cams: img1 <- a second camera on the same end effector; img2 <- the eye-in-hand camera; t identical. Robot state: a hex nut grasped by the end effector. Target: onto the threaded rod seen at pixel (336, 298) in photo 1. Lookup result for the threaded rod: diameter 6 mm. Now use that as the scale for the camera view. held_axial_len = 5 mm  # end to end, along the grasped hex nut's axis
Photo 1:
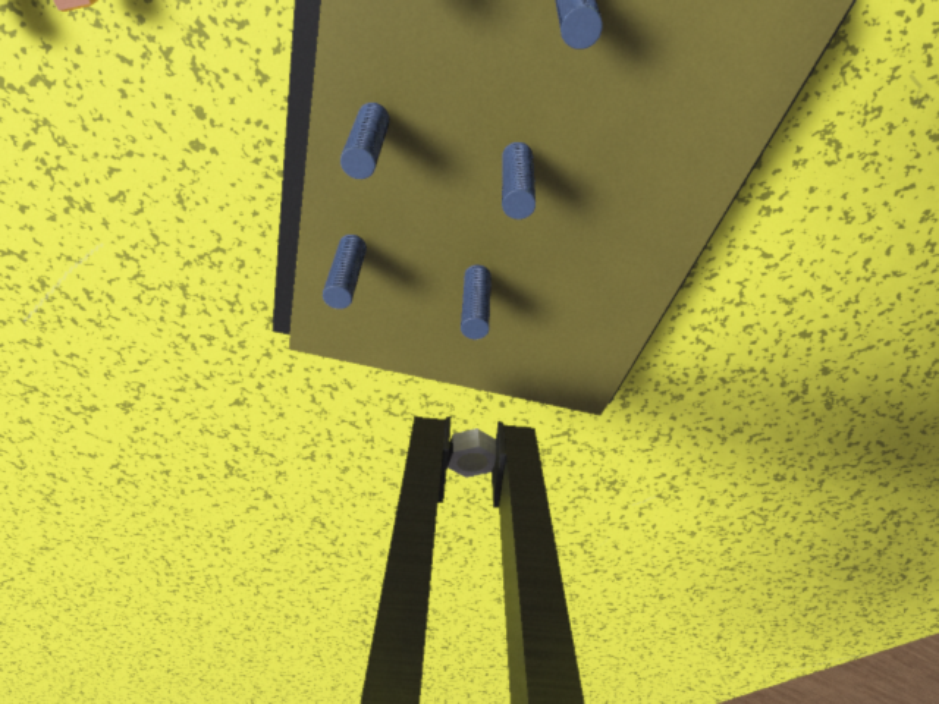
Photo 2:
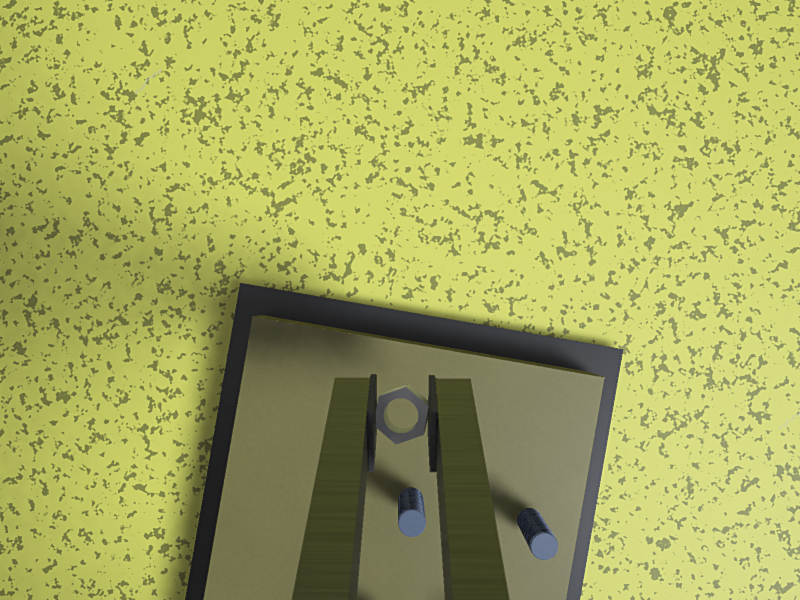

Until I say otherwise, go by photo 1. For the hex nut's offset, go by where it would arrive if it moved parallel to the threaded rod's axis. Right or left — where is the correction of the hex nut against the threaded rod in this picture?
Left
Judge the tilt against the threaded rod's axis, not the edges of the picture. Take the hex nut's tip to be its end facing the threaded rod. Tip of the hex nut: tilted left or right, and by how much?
Left by 6°
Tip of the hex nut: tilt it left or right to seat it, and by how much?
Right by 6°
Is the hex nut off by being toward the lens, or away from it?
Away from the lens, 26.5 mm.
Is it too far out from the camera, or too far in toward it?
Too far out from the camera, 26.5 mm.
